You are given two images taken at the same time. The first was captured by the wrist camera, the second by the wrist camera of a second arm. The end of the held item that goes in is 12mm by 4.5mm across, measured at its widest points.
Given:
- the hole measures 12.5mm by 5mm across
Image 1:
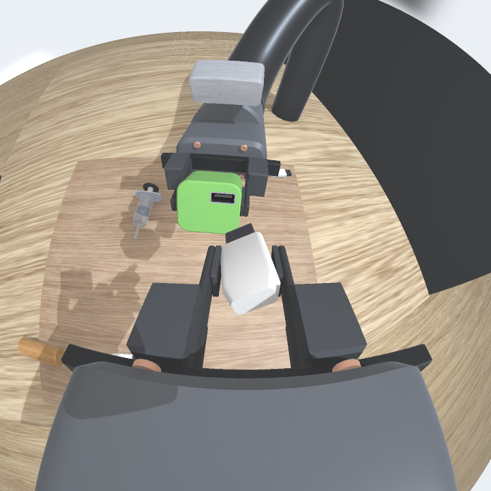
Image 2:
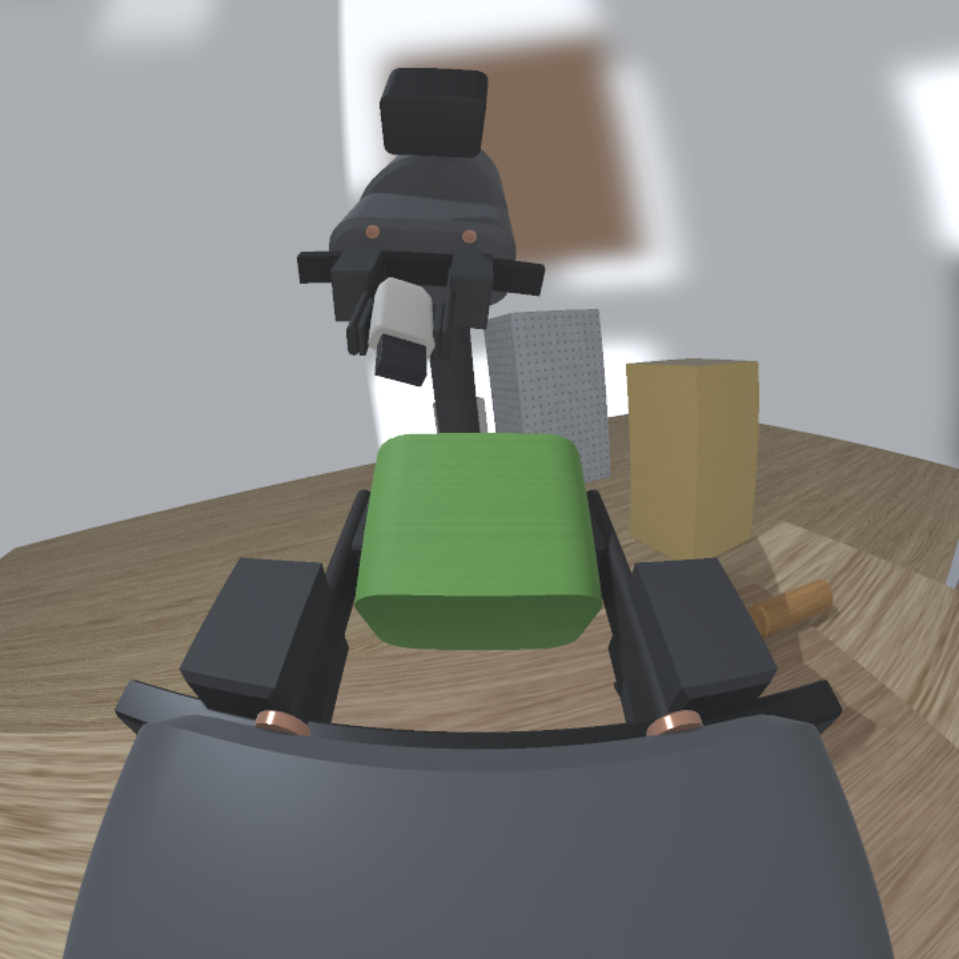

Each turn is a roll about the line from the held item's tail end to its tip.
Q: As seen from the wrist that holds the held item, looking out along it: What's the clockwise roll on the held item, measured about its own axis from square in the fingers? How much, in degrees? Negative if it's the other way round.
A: -21.2
